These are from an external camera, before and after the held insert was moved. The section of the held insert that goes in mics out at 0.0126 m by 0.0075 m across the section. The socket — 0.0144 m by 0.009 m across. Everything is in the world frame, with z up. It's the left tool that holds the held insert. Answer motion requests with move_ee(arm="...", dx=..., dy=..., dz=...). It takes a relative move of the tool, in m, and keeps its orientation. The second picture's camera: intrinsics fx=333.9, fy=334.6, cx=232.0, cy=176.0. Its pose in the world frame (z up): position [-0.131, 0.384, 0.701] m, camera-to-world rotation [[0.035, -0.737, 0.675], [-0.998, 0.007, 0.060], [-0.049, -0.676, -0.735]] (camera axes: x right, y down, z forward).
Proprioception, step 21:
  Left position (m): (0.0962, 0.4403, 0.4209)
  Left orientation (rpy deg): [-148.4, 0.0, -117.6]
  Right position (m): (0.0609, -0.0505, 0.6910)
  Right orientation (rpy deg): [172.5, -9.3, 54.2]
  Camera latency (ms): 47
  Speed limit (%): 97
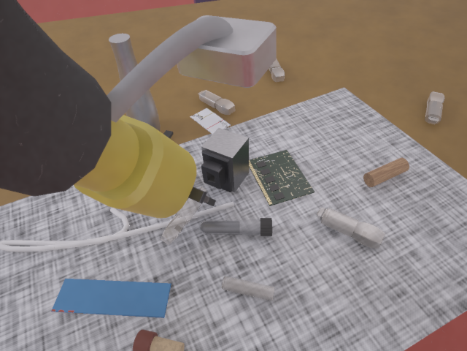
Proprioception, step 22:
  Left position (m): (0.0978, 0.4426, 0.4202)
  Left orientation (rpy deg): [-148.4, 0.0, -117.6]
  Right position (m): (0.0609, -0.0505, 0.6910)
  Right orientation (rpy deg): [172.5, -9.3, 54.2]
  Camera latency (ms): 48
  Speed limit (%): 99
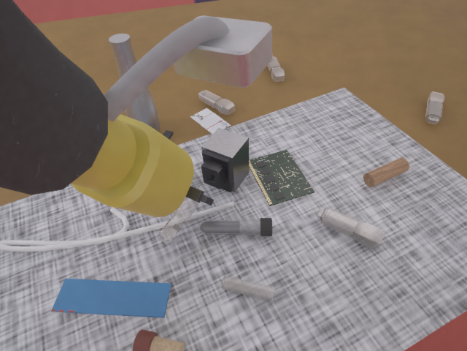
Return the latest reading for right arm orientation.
[172.5, -9.3, 54.2]
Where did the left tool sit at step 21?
(0.0962, 0.4403, 0.4209)
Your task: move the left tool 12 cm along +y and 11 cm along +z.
move_ee(arm="left", dx=0.0000, dy=0.1200, dz=0.1100)
